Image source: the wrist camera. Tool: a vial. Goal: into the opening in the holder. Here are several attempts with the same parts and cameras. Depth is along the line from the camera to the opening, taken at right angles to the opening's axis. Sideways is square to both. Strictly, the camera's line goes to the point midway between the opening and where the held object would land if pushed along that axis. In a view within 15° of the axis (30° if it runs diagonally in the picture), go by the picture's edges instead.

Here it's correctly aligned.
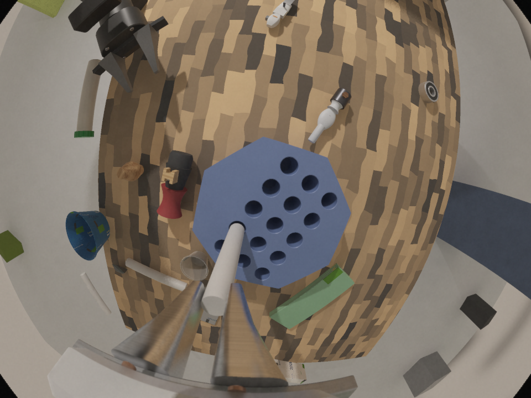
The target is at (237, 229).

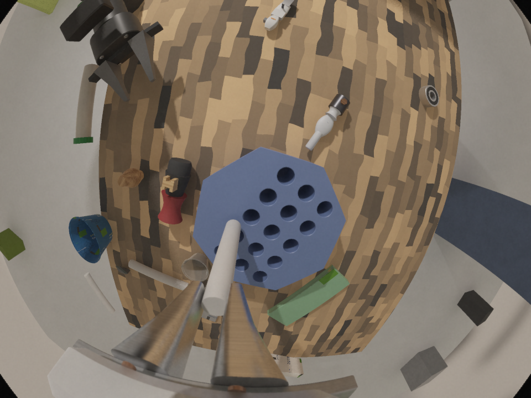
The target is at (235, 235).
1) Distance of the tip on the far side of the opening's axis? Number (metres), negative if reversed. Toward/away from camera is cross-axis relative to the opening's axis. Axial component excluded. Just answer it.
-0.0130

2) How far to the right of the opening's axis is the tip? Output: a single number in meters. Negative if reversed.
-0.0049

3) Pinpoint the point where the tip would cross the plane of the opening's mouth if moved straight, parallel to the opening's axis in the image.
(234, 223)

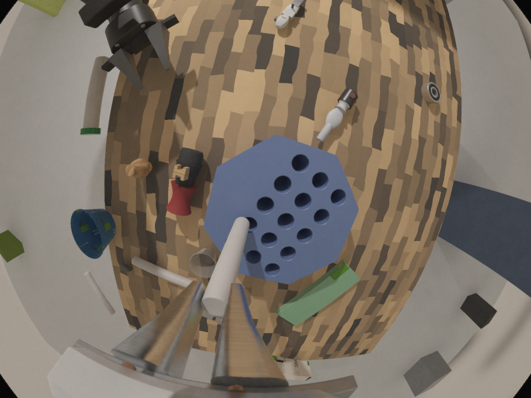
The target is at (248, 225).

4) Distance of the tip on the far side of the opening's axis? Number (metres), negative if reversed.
-0.0028

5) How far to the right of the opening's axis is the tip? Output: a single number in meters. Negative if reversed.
-0.0068

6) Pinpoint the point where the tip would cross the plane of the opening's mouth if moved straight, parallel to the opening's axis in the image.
(242, 221)

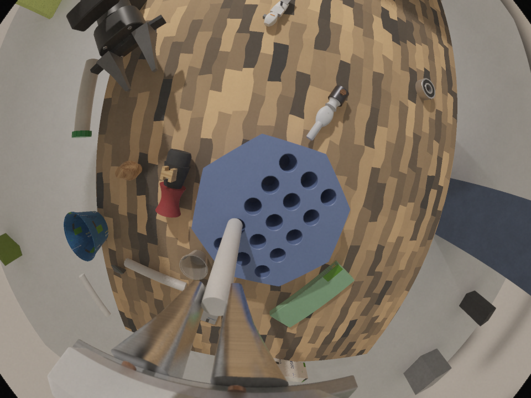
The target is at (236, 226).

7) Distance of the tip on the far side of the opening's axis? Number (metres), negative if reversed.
-0.0023

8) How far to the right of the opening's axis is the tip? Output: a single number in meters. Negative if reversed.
-0.0022

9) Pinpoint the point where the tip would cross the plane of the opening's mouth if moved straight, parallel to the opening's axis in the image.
(235, 224)

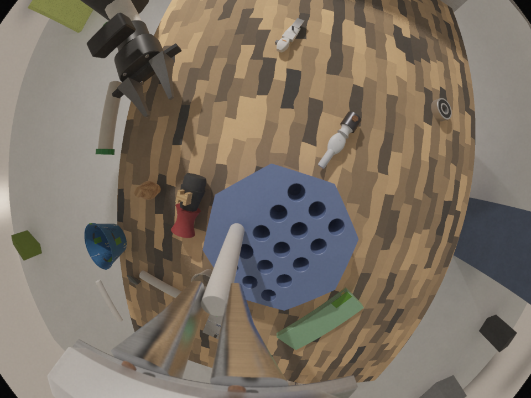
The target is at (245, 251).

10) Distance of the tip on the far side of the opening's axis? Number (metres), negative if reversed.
-0.0172

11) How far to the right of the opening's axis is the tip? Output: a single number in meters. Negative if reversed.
-0.0182

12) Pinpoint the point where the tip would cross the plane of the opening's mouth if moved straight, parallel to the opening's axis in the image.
(237, 228)
